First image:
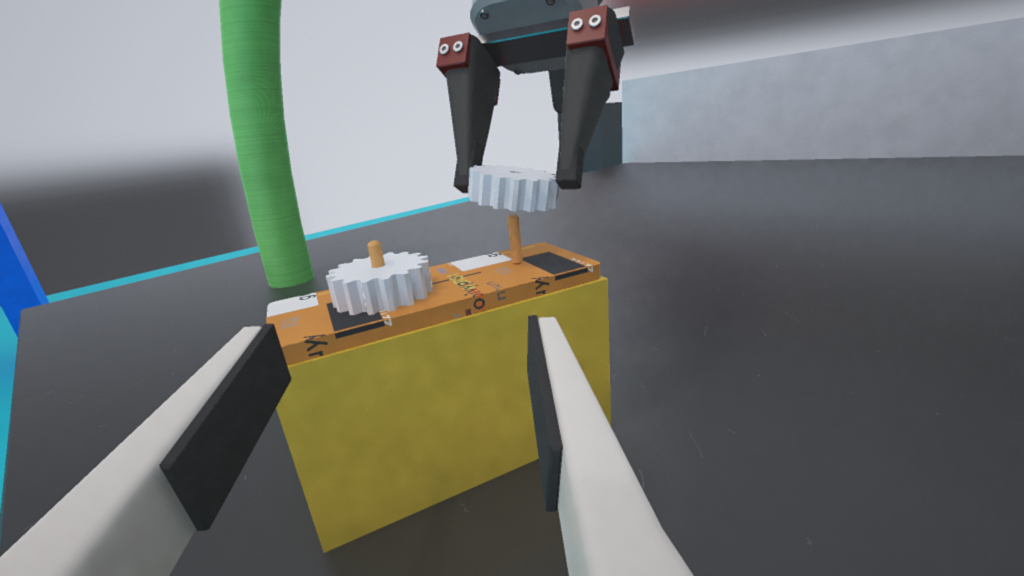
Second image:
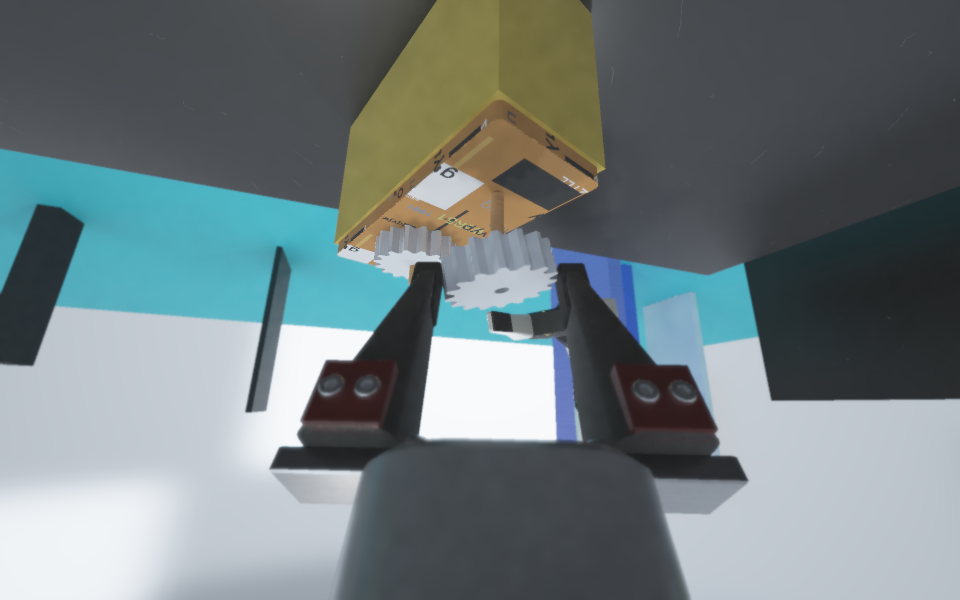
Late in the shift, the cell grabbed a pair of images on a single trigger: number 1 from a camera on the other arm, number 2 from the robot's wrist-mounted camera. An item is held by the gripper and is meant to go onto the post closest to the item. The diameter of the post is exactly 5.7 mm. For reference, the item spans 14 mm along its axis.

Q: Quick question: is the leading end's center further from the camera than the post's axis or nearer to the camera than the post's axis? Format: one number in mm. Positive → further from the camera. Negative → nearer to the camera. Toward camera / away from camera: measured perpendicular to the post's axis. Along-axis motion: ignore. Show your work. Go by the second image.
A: The second image: leading end at [495, 257], post at [497, 246]
The first image: leading end at [512, 201], post at [512, 214]
Let g be the gap along the axis, d the offset away from the second image's camera, and s the offset to the right in the second image
s ≈ -0.8 mm
In the second image it looks 4.3 mm out along the axis: 0.91 g + 0.42 d = 4.3
In the first image it looks 6.8 mm out along the axis: 0.98 g - 0.17 d - 0.07 s = 6.8
Solving: g = 6.3 mm, d = -3.4 mm
Final answer: -3.4

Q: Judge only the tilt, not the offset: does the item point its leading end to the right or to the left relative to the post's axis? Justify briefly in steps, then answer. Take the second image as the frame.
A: Leading end at [495, 257]
10 mm back along its center line: [499, 280]
If it were straight, that would be at [494, 281]
The difference has a component of 5.0 px to the right
At about 2.57 px/mm, that's 5.0 / 2.57 = 1.9 mm
Its rear end leans asin(1.9 / 10) = 11° that way, so its leading end points to the left
Final answer: left

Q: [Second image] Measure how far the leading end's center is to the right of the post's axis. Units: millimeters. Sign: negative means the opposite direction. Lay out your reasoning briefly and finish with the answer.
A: Leading end at [495, 257], post at [497, 246]
Gap along the axis ≈ 6.3 mm
Pushed straight on, it lands at [495, 243]
Its miss has a component of 1.9 px to the left
Scale that way ≈ 2.46 px/mm
Offset = 1.9 / 2.46 = 0.8 mm
Final answer: -0.8

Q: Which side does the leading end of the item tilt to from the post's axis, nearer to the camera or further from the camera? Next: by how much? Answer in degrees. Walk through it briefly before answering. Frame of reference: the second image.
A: Leading end at [495, 257]
10 mm back along its center line: [499, 280]
If it were straight, that would be at [494, 281]
The difference has a component of 0.2 px nearer to the camera
At about 0.85 px/mm, that's 0.2 / 0.85 = 0.2 mm
Its rear end leans asin(0.2 / 10) = 1° that way, so its leading end points further from the camera
Final answer: 1 degree further
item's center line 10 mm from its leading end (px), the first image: [514, 180]
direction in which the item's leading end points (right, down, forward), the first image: [-0.10, 0.92, 0.39]
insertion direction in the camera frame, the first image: [0.10, 0.93, 0.34]
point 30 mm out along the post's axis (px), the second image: [496, 317]
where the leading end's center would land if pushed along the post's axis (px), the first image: [513, 213]

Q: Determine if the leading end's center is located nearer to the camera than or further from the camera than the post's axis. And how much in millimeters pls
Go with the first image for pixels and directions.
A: 3.5 mm further

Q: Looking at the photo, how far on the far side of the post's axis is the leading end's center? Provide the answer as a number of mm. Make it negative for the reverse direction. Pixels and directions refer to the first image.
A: 3.5
